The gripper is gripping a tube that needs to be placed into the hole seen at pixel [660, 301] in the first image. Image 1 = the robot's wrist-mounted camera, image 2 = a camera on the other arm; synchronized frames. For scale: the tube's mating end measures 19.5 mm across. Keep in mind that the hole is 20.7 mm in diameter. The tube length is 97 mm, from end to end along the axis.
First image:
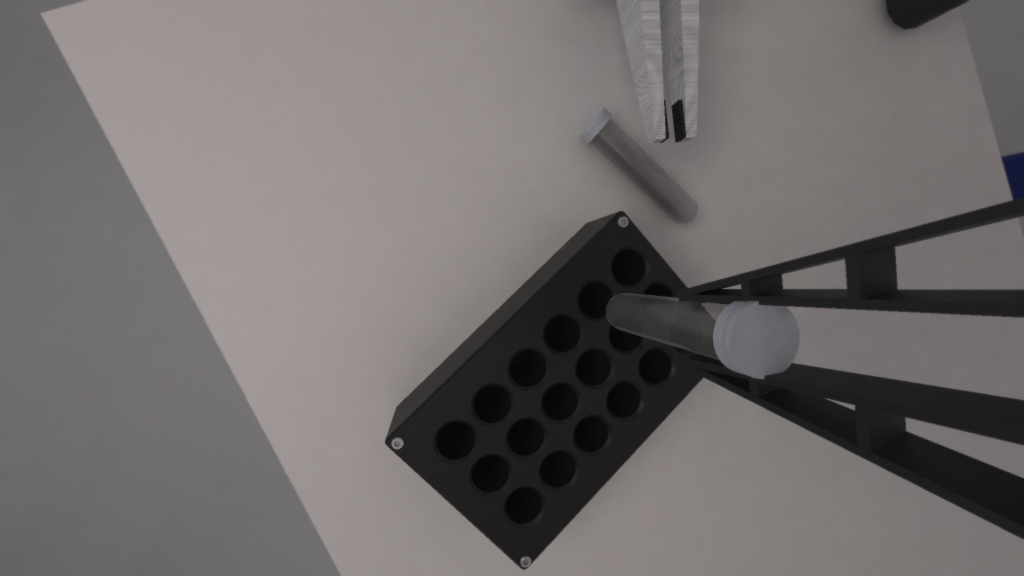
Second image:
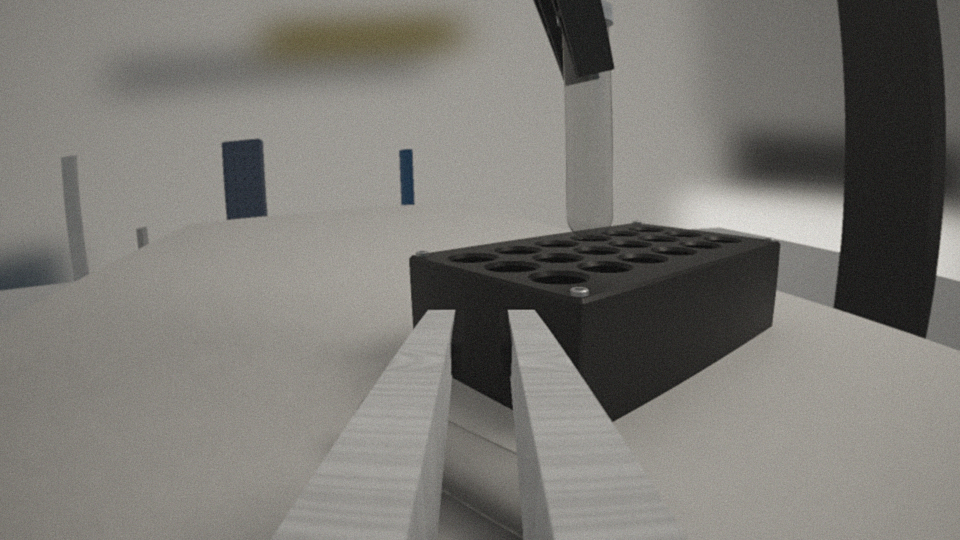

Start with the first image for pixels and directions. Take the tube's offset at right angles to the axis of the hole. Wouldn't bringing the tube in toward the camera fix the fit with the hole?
No

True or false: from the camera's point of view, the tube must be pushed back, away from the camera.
True

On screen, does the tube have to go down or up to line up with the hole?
Up

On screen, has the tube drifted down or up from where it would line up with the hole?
Down
